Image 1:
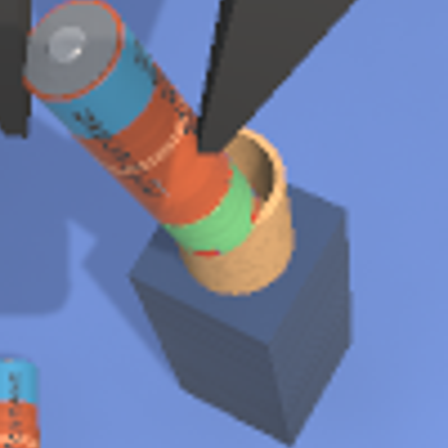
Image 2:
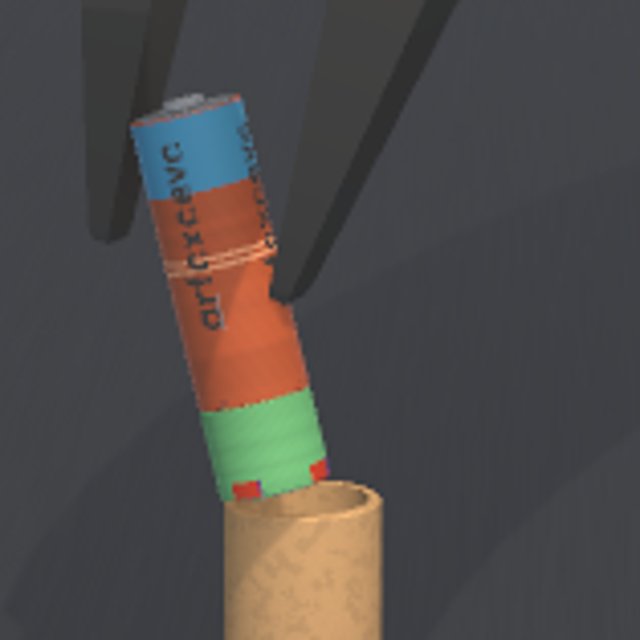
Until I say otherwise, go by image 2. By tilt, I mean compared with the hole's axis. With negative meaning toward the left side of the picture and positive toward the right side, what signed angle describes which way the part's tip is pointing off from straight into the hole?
+13.1°

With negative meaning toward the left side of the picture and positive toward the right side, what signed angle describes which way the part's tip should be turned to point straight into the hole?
-13.1°

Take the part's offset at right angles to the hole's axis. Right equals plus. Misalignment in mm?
-3.3 mm

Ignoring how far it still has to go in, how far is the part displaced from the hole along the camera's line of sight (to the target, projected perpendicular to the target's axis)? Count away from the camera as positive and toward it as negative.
-7.2 mm

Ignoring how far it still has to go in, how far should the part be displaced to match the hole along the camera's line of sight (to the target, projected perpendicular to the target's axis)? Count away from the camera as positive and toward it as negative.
+7.2 mm

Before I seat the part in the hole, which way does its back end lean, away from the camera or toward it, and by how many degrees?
Away from the camera, by 5.4 degrees.

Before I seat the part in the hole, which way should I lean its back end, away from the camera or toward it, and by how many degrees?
Toward the camera, by 5.4 degrees.

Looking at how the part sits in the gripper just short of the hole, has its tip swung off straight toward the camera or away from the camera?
Its tip has swung 5.4° toward the camera.
